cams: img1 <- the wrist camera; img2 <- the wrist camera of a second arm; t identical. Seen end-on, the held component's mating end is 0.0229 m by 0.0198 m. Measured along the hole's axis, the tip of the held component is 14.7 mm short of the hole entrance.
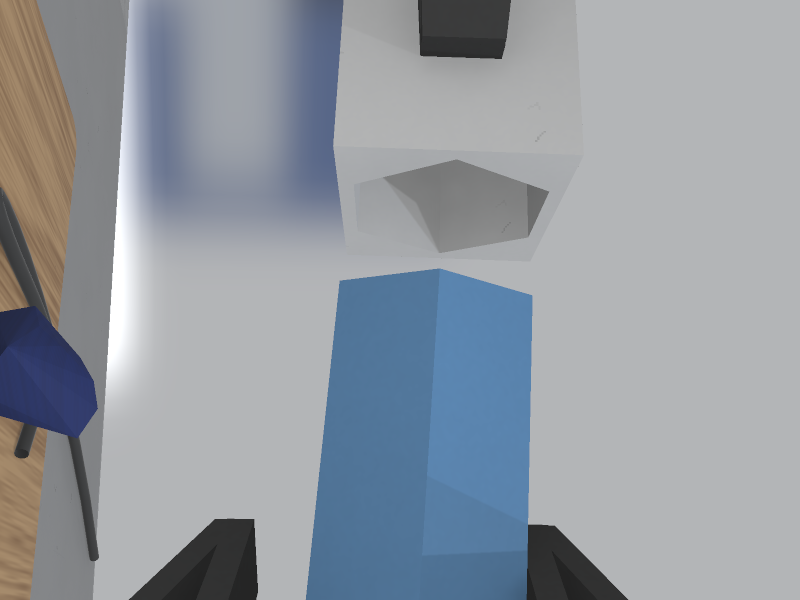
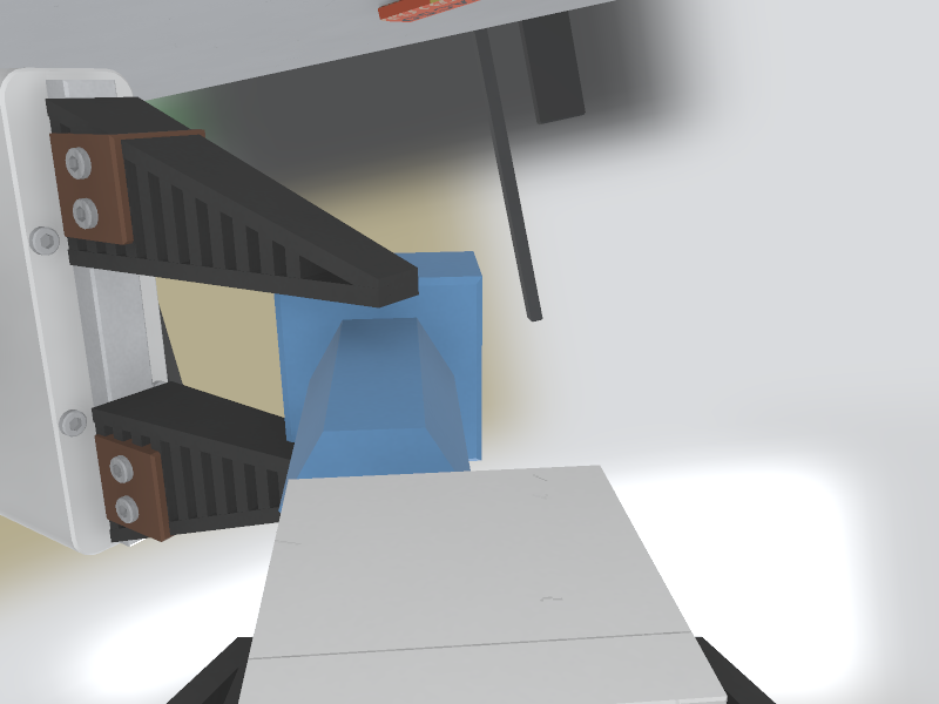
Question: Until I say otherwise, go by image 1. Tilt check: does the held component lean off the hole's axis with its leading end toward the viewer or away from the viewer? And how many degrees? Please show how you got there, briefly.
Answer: Leading end at [432, 304]
20 mm back along its center line: [420, 491]
If it were straight, that would be at [428, 492]
The difference has a component of 0.2 px away from the viewer
At about 0.78 px/mm, that's 0.2 / 0.78 = 0.3 mm
Its tail end leans asin(0.3 / 20) = 1° that way, so its leading end points toward the viewer
Answer: Toward, 1 deg

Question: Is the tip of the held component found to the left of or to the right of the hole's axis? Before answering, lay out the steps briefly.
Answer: Leading end at [432, 304], hole at [446, 212]
Gap along the axis ≈ 14.7 mm
Pushed straight in, it lands at [434, 185]
Its miss has a component of 12.5 px to the left
Scale that way ≈ 8.29 px/mm
Offset = 12.5 / 8.29 = 1.5 mm
Answer: Left

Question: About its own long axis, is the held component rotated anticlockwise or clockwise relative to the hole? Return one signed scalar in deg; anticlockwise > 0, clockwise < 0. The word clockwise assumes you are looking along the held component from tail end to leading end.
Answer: 0

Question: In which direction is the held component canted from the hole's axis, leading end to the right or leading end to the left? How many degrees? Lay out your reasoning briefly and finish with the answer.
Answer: Leading end at [432, 304]
20 mm back along its center line: [420, 491]
If it were straight, that would be at [428, 492]
The difference has a component of 8.3 px to the left
At about 9.88 px/mm, that's 8.3 / 9.88 = 0.8 mm
Its tail end leans asin(0.8 / 20) = 2° that way, so its leading end points to the right
Answer: Right, 2 deg

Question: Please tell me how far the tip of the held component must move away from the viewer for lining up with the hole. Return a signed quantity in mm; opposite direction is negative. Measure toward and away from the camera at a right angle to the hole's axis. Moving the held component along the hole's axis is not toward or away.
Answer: 7.2

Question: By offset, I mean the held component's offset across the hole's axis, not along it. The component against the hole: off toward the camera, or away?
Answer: toward the camera
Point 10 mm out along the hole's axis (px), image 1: [445, 287]
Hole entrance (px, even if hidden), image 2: [448, 590]
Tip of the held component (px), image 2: [378, 506]
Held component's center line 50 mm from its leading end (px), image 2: [383, 353]
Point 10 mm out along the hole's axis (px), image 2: [441, 539]
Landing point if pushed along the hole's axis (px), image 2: [377, 577]
